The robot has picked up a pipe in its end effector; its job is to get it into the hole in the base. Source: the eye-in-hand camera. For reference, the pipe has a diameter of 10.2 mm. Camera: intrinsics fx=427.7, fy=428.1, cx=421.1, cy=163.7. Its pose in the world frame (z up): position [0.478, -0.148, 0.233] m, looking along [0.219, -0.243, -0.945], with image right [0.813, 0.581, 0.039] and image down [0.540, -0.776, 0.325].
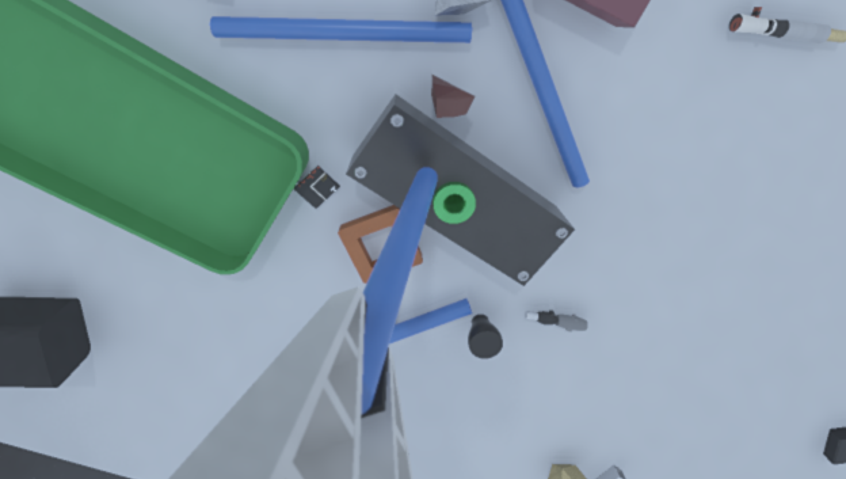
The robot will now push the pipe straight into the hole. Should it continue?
No. Tilt the pipe's back end 9.1 degrees right and 4.1 degrees farther from the camera, pivoting on its tip. Shift the pipe 10.6 mm right and 20.8 mm farther from the camera. Then push it straight in.
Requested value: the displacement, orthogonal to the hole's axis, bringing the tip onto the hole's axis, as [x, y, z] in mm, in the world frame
[22.5, -6.2, 0.0]
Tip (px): (426, 177)
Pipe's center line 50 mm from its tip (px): (410, 221)
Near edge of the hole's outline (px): (452, 194)
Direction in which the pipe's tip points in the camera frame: [0.13, -0.29, 0.95]
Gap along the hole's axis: 8.9 mm
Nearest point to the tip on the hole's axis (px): (456, 212)
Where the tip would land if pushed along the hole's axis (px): (425, 171)
